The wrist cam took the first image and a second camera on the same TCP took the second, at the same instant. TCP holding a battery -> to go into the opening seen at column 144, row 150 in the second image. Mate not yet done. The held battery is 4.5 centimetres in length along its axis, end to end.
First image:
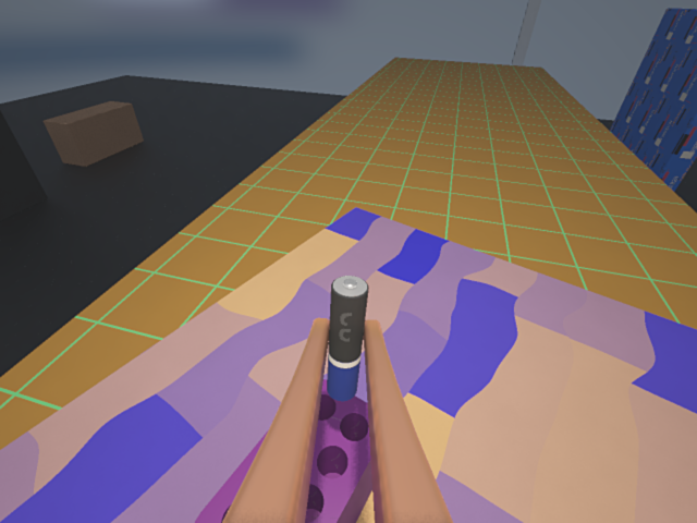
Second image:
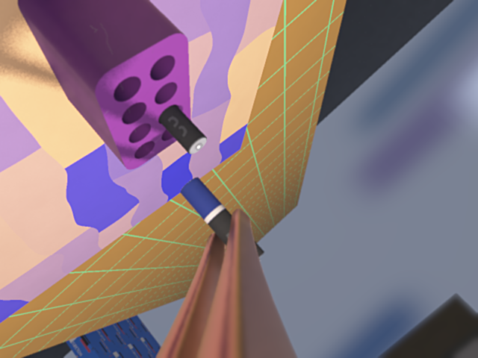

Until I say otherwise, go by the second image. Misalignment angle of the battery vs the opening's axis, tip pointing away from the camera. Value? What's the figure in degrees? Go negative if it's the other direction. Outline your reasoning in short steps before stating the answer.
If it were straight, the battery would be seen about 72° from end-on
It's seen about 77° from end-on
Its back end leans 77 - 72 = 5° further from the camera, so its tip points nearer to the camera
Answer: -5

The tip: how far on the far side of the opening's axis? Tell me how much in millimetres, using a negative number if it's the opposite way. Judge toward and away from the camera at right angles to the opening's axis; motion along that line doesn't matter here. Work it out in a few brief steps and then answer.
The second image: tip at x=189, y=184, opening at x=144, y=150
The first image: tip at x=341, y=388, opening at x=354, y=426
Let g be the gap along the axis, d the offset away from the second image's camera, and s the offset to the right in the second image
s ≈ 4.6 mm
In the second image it looks 23.7 mm out along the axis: 0.9 g + 0.44 d - 0.01 s = 23.7
In the first image it looks 11.4 mm out along the axis: 0.46 g + 0.86 d + 0.22 s = 11.4
Solving: g = 27.7 mm, d = -2.8 mm
Answer: -2.8

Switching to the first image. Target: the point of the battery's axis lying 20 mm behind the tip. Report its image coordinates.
x=345, y=347

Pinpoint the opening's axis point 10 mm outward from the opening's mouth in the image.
x=355, y=413

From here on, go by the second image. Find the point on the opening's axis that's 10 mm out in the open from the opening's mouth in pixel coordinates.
x=157, y=165

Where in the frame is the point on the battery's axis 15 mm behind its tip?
x=211, y=209

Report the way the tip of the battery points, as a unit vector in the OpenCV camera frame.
[-0.66, -0.73, 0.15]

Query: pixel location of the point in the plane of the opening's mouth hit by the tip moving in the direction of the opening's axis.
x=150, y=141

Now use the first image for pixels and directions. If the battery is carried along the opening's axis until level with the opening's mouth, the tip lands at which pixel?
x=340, y=429
